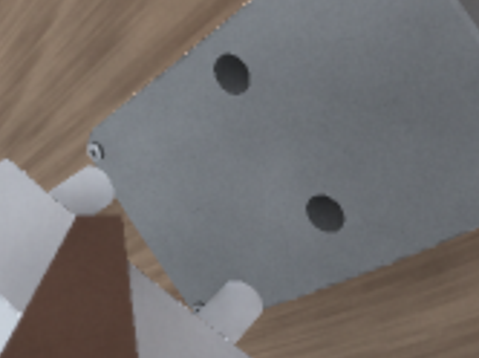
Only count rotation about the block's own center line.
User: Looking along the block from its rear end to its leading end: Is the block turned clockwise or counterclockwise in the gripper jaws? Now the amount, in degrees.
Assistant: clockwise, 21 degrees

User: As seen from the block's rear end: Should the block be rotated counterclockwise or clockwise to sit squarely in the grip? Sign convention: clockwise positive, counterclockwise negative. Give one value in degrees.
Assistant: -21
